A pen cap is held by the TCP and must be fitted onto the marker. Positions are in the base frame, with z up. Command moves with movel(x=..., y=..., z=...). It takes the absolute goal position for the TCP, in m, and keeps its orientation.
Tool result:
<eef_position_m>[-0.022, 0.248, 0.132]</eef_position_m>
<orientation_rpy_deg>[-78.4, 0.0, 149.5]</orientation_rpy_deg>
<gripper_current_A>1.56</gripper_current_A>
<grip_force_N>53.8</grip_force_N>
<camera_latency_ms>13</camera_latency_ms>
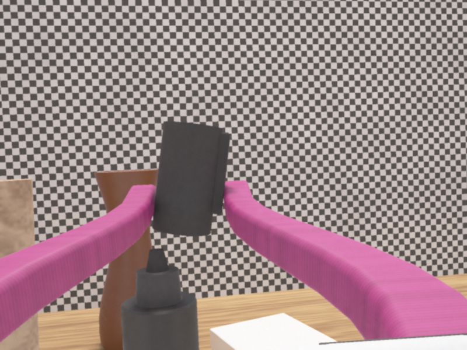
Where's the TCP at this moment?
[-0.022, 0.248, 0.132]
